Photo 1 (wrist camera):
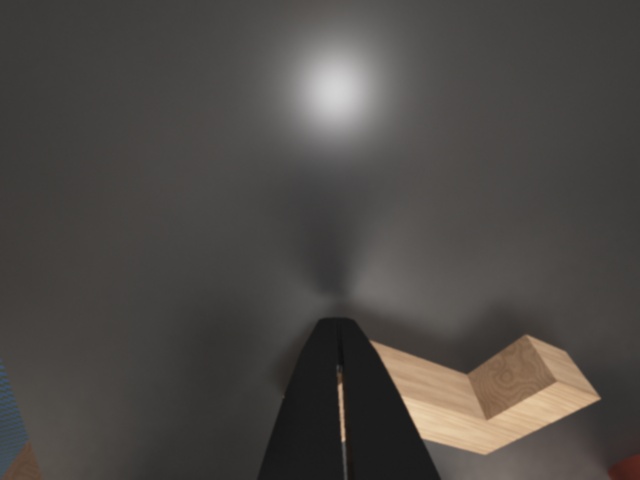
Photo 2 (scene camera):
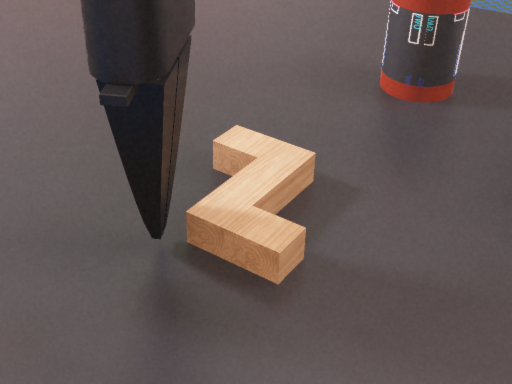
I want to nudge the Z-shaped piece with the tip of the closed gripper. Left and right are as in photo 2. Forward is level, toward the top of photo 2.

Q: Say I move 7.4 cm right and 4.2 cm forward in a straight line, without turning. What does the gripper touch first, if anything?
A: The Z-shaped piece
